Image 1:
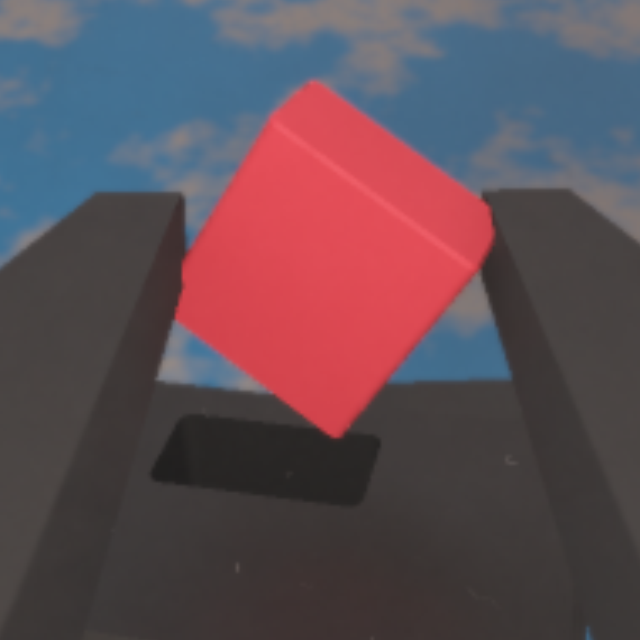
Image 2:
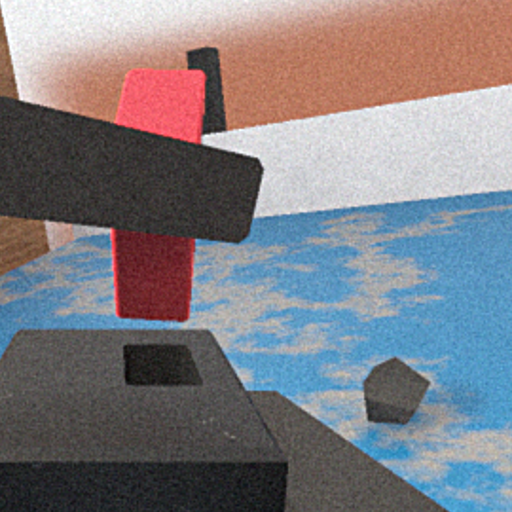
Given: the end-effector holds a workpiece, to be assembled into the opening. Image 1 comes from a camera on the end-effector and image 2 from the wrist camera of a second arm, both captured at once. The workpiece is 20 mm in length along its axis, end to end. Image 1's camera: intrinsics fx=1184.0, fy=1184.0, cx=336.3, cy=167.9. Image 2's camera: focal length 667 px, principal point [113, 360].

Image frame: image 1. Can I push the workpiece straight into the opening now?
No. Swing the workpiece's rear end 29 deg to the left and 15 deg away from the viewer, pivoting on its leading end. Roll it 8 deg anticlockwise, as seen from its rear end. Shift the workpiece 0.8 mm to the left and 0.7 mm away from the viewer. Then slide it straight in.

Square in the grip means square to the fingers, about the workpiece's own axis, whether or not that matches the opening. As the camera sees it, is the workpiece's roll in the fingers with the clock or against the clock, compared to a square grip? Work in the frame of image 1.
with the clock

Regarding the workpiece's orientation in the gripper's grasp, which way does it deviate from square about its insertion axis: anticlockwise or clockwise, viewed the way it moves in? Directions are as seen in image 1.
Clockwise
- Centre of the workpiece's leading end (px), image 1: [266, 346]
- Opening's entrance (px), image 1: [266, 457]
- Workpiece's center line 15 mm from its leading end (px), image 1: [356, 219]
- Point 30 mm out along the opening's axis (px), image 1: [236, 137]
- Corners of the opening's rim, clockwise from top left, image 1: [182, 412], [383, 436], [361, 508], [145, 480]
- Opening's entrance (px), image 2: [159, 362]
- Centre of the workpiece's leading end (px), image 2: [158, 269]
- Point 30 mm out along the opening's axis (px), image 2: [164, 109]
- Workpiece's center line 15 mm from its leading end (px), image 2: [159, 158]
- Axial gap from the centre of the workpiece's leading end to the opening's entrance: 11.9 mm
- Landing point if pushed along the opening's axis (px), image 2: [156, 365]
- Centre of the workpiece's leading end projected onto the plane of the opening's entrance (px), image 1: [276, 462]
